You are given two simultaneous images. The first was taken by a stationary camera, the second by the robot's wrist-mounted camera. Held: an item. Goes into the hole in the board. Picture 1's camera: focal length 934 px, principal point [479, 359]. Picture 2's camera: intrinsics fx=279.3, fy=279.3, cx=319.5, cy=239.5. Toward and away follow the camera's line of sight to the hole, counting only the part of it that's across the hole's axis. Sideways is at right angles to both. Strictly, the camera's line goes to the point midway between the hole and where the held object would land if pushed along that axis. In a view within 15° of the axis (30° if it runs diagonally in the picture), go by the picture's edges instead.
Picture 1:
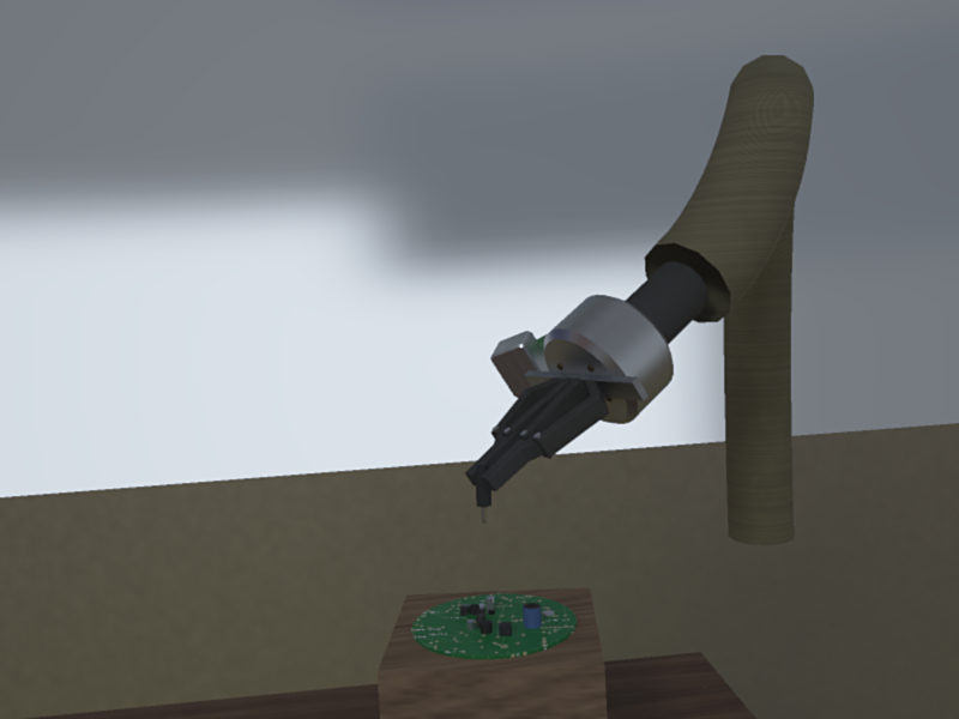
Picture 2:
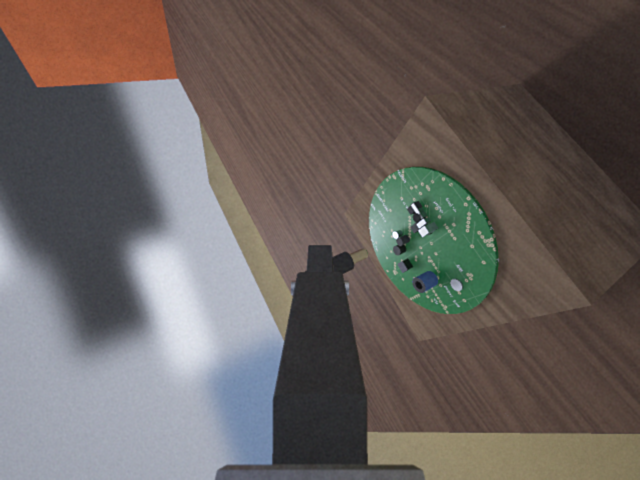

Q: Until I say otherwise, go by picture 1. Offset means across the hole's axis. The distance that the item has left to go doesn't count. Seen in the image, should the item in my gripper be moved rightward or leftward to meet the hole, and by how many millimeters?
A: Rightward, 25.7 mm

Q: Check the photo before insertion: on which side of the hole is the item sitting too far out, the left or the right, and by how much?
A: The left, 25.7 mm

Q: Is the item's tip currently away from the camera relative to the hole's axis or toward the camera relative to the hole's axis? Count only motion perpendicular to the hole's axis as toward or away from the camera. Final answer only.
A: away

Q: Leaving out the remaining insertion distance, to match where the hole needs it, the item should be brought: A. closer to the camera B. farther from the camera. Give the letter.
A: A
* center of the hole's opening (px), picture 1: [531, 605]
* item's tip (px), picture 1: [484, 522]
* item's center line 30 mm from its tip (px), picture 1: [482, 475]
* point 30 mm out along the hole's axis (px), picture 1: [528, 557]
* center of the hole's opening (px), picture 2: [418, 285]
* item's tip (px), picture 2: [365, 252]
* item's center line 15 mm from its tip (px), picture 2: [341, 263]
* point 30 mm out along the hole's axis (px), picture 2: [384, 304]
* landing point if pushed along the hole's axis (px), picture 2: [424, 227]
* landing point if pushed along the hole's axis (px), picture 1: [488, 589]
